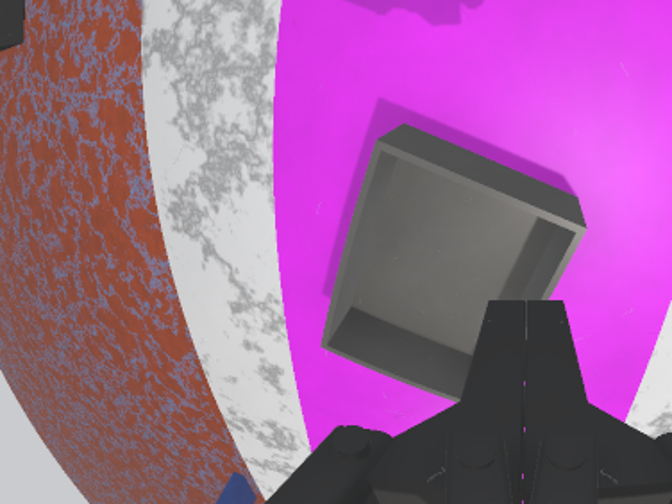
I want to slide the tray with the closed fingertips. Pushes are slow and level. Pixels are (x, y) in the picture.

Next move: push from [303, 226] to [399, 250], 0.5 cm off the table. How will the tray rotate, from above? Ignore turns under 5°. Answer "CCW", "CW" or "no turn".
no turn
